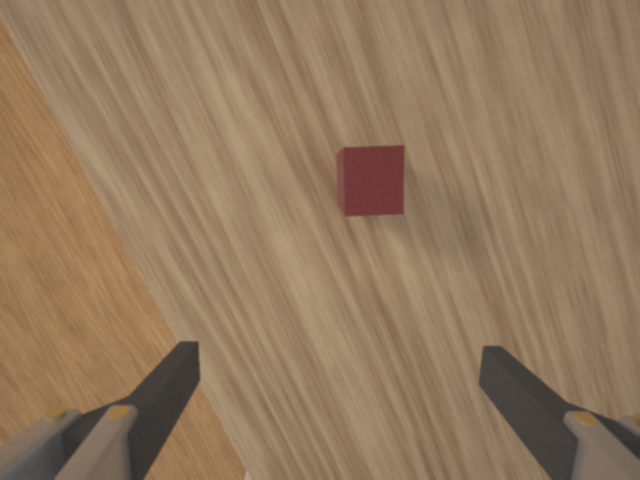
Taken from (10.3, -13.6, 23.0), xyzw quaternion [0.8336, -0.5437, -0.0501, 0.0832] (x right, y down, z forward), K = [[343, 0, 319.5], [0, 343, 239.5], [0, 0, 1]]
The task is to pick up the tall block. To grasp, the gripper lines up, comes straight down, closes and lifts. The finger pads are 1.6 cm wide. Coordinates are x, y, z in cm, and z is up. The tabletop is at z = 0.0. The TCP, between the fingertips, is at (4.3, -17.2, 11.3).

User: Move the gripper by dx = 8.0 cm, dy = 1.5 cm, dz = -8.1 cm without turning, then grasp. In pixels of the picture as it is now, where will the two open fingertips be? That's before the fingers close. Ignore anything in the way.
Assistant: (271, 153) and (458, 157)

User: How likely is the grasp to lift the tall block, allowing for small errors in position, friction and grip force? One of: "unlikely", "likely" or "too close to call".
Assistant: likely

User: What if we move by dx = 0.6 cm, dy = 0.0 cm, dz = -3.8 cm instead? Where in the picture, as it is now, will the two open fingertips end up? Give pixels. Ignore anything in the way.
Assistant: (230, 308) and (449, 312)

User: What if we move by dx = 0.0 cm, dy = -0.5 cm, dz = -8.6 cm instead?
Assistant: (253, 289) and (423, 292)

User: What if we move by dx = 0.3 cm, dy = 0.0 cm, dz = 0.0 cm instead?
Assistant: (202, 353) and (485, 357)

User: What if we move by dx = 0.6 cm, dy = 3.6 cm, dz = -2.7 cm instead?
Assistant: (147, 286) and (387, 290)

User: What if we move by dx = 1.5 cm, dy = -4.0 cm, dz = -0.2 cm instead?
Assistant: (313, 362) and (587, 366)

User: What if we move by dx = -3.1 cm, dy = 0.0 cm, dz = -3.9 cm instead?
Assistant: (205, 370) and (414, 373)

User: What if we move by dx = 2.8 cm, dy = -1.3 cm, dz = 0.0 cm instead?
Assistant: (260, 309) and (549, 313)

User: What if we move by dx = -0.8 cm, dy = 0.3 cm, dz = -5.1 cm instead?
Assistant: (222, 319) and (423, 322)
